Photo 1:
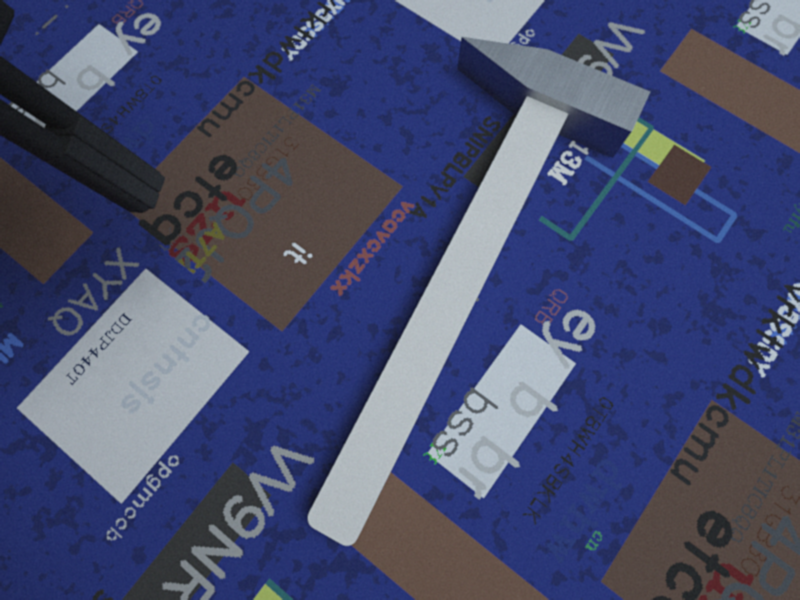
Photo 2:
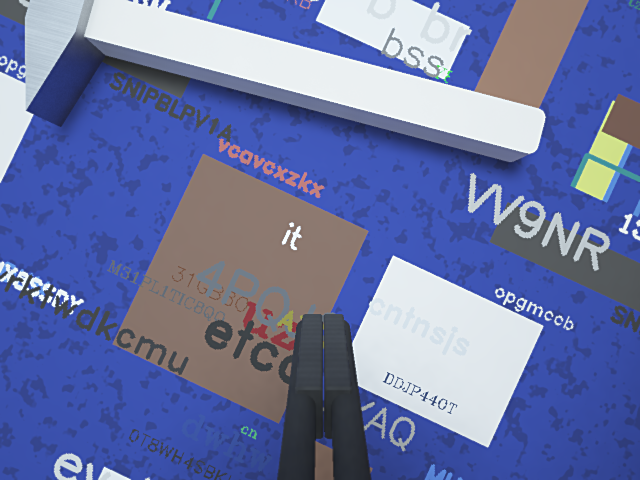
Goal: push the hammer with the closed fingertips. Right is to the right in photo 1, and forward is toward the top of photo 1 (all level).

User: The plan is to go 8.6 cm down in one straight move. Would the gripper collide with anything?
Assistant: No
